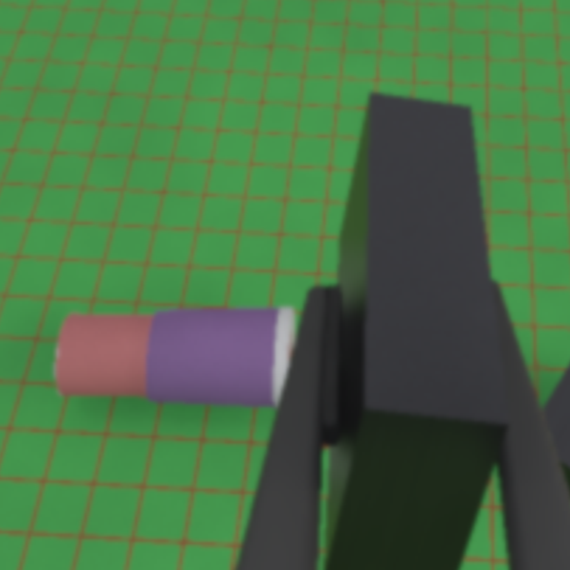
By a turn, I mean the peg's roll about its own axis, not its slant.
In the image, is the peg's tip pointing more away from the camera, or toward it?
Away
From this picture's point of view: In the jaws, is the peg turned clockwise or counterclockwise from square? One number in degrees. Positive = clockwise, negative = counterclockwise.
12
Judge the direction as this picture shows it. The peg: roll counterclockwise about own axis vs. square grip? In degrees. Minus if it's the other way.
-12
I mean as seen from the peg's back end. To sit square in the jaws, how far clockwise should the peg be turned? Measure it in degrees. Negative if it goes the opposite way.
-12
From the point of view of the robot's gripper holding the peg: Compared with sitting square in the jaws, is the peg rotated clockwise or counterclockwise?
Clockwise
